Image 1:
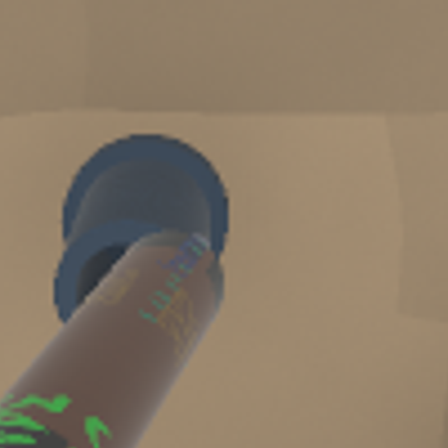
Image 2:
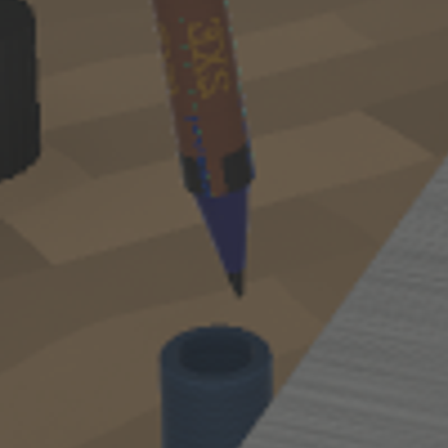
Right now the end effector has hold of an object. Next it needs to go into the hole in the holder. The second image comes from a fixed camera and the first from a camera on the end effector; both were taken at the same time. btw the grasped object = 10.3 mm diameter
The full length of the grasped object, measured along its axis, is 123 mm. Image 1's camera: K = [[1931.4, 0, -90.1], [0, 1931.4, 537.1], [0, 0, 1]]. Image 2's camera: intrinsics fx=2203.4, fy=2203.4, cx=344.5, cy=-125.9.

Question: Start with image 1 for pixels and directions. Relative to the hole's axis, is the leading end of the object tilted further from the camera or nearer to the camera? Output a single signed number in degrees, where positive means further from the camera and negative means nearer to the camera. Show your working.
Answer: Leading end at (203, 239)
50 mm back along its center line: (102, 379)
If it were straight, that would be at (179, 410)
The difference has a component of 14.6 px nearer to the camera
At about 11.82 px/mm, that's 14.6 / 11.82 = 1.2 mm
Its back end leans asin(1.2 / 50) = 1° that way, so its leading end points further from the camera
Answer: 1
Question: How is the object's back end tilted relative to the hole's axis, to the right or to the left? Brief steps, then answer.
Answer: Leading end at (203, 239)
50 mm back along its center line: (102, 379)
If it were straight, that would be at (179, 410)
The difference has a component of 81.7 px to the left
At about 12.63 px/mm, that's 81.7 / 12.63 = 6.5 mm
Its back end leans asin(6.5 / 50) = 7° that way, so its leading end points to the right
Answer: left
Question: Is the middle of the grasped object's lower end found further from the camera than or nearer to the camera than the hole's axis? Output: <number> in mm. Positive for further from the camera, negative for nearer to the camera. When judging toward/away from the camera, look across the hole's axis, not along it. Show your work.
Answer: Image 1: leading end at (203, 239), hole at (127, 293)
Image 2: leading end at (239, 296), hole at (215, 353)
Let g be the gap along the axis, d the offset away from image 1's camera, and s the offset to the right in image 1
s ≈ 6.7 mm
In image 1 it looks -7.1 mm out along the axis: 0.3 g + 0.95 d - 0.05 s = -7.1
In image 2 it looks 7.9 mm out along the axis: 0.85 g - 0.49 d + 0.17 s = 7.9
Solving: g = 3.3 mm, d = -8.1 mm
Answer: -8.1
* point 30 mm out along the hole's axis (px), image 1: (103, 390)
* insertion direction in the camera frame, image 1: [0.17, -0.41, 0.89]
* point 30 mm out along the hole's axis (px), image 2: (211, 158)
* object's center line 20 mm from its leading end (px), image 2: (218, 173)
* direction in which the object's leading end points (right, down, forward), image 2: [0.13, 0.93, 0.35]
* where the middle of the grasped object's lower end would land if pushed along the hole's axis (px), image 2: (240, 315)
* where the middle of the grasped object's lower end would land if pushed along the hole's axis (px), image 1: (204, 230)
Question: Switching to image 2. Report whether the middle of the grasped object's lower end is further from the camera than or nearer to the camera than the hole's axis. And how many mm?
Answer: 9.9 mm further
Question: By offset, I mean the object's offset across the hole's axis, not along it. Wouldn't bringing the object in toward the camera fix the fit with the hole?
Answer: Yes
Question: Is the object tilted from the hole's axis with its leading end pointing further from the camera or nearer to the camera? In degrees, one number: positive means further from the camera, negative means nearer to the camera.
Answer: 1
